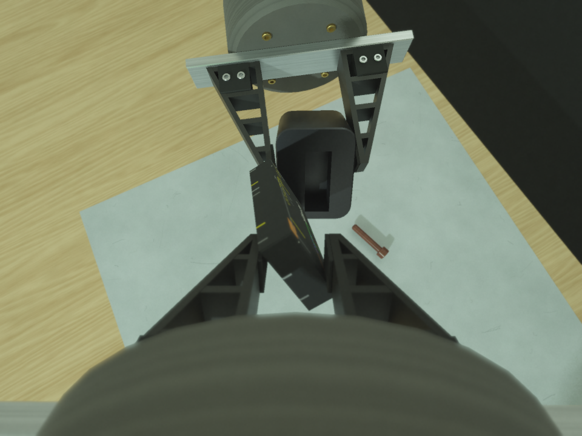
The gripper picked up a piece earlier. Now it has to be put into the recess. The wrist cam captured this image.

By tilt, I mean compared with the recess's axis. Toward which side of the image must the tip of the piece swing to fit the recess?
Right
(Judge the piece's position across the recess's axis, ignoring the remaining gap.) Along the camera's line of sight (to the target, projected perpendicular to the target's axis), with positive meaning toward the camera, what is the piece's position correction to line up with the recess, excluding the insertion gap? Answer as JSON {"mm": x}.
{"mm": 2.0}
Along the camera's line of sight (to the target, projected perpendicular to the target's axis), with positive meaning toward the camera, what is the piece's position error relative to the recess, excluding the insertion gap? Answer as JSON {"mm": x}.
{"mm": -2.0}
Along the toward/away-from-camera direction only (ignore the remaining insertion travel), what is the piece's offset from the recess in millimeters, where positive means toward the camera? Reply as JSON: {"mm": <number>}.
{"mm": -2.0}
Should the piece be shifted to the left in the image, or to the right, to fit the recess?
It should be shifted to the right.
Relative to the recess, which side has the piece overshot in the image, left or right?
Left
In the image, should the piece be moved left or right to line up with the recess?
Right
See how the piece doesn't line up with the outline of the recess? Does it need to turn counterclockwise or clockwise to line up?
clockwise
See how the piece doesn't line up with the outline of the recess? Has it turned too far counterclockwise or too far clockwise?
counterclockwise
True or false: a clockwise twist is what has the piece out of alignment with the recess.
False
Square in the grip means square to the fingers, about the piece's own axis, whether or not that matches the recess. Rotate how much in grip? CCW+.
-30°
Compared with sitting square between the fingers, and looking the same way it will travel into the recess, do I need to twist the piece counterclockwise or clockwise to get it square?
clockwise
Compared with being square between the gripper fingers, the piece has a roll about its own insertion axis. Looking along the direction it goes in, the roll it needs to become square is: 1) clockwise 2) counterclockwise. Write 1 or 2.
1
